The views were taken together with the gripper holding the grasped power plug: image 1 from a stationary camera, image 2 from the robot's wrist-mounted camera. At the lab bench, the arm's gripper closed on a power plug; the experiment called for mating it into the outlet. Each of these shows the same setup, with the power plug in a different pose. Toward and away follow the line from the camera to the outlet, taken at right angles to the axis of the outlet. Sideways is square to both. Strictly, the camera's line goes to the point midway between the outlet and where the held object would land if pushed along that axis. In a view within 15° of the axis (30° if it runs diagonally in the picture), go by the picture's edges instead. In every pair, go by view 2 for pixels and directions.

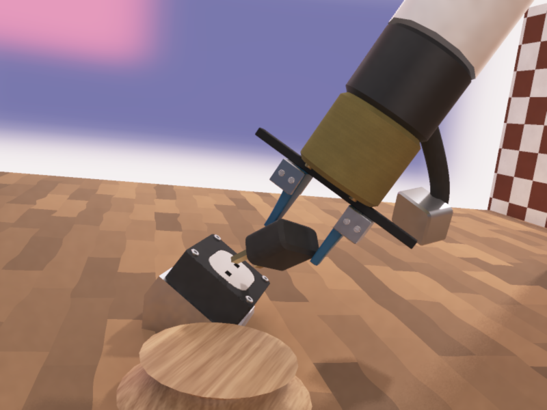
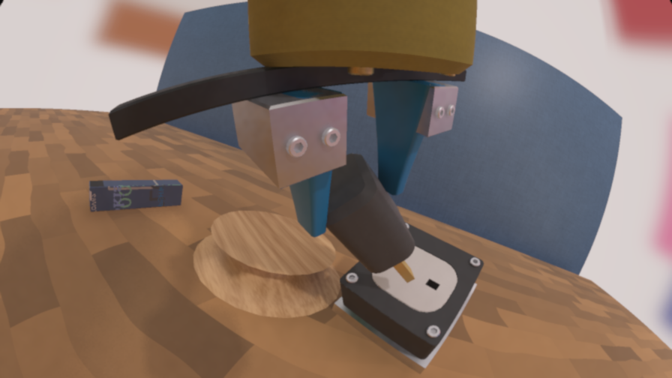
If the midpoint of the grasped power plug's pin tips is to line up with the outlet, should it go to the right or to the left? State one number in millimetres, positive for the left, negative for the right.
-8
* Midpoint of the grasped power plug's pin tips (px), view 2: [402, 259]
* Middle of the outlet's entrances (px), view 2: [415, 274]
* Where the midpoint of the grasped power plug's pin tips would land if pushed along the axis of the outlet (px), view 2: [400, 274]
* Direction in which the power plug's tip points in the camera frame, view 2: [0.57, 0.69, 0.45]

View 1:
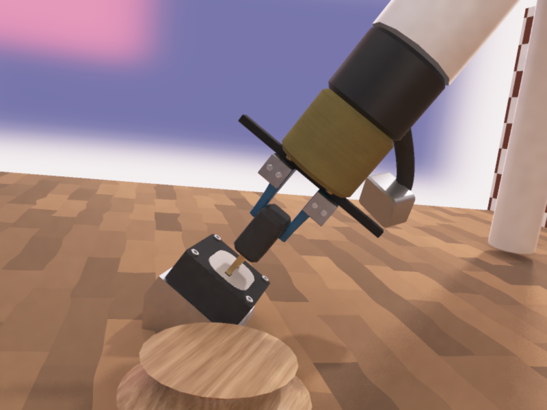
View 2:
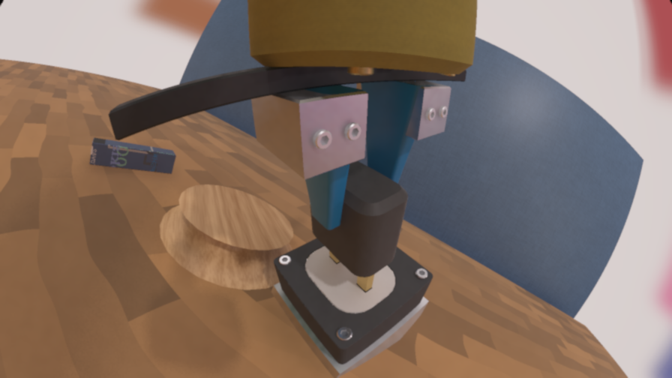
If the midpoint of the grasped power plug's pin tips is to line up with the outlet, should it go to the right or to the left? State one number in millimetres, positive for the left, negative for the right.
0
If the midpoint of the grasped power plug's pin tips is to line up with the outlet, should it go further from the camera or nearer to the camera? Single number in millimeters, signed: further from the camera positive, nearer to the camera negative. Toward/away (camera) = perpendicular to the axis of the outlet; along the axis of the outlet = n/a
0
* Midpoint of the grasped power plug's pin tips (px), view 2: [349, 271]
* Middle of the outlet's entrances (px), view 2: [349, 271]
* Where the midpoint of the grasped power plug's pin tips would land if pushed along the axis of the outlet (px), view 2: [349, 271]
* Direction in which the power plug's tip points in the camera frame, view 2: [0.00, 0.83, 0.56]

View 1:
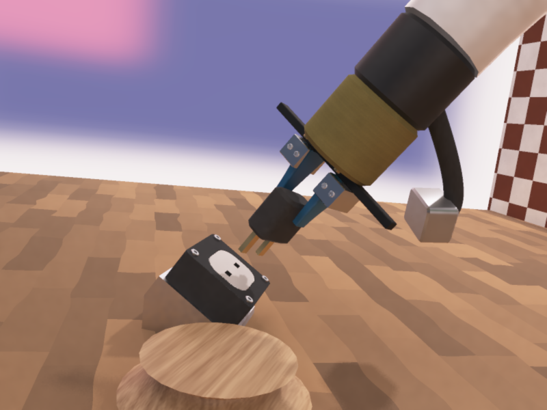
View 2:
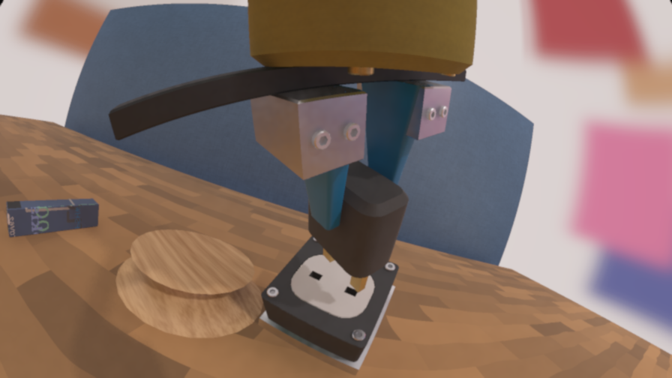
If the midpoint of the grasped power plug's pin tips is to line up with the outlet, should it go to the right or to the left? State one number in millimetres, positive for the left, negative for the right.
4
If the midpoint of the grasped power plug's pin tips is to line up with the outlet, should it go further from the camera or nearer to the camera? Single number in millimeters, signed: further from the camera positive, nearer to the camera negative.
4
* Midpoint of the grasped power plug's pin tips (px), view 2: [342, 271]
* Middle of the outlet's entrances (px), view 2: [333, 283]
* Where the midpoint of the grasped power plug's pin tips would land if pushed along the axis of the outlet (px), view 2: [339, 290]
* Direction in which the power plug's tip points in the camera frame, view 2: [-0.08, 0.82, 0.56]

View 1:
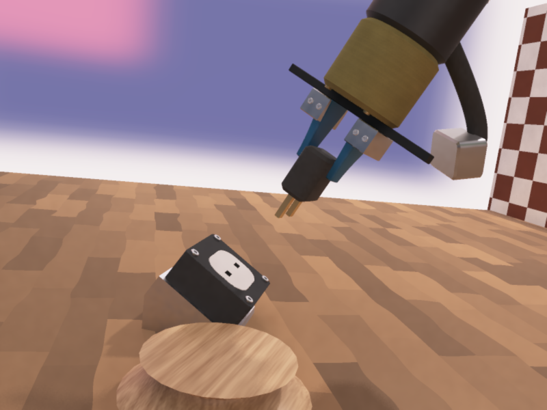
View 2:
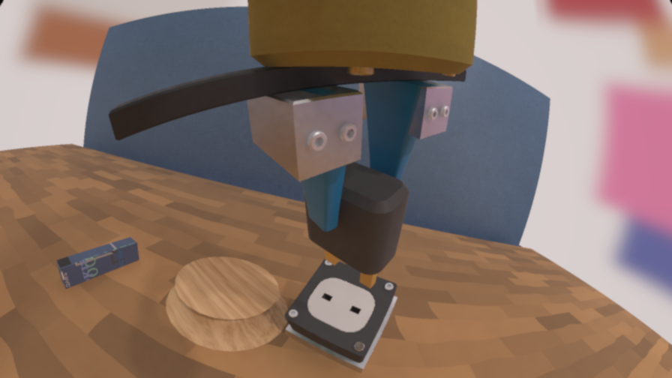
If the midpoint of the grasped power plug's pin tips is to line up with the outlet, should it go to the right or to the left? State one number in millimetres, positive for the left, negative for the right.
5
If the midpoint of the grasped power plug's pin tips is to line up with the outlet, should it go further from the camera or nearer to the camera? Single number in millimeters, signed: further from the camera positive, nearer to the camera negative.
7
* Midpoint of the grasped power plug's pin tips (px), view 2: [349, 271]
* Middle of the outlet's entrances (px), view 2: [341, 303]
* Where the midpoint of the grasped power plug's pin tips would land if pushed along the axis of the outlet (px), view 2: [349, 312]
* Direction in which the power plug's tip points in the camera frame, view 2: [0.00, 0.83, 0.56]

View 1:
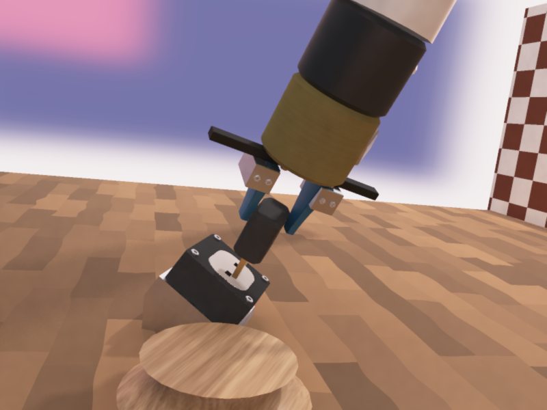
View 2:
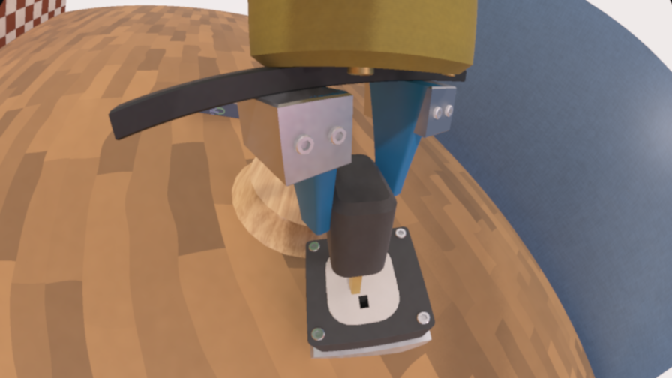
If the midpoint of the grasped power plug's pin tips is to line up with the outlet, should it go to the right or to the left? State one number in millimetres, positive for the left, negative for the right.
-4
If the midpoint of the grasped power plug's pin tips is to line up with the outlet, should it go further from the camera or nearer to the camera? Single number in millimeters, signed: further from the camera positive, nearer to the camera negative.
-4
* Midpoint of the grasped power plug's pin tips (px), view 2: [350, 270]
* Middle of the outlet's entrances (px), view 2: [360, 281]
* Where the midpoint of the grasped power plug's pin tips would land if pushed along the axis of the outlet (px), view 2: [351, 275]
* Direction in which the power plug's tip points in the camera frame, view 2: [0.00, 0.83, 0.56]

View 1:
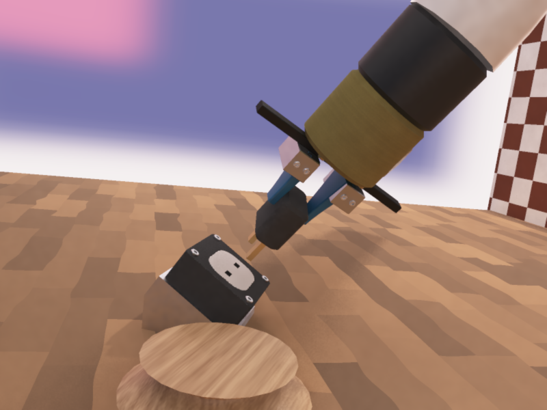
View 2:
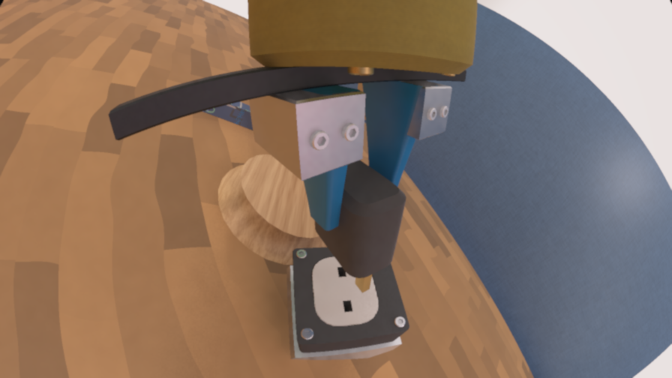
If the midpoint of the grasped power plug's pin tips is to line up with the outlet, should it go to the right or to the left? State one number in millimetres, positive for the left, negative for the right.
0
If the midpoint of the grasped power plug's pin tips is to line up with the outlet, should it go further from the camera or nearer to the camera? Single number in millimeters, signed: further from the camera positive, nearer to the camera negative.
0
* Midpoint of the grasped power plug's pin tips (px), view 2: [349, 271]
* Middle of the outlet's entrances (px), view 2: [344, 288]
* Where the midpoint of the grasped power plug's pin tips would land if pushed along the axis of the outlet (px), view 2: [344, 288]
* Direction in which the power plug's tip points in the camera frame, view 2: [0.00, 0.83, 0.56]
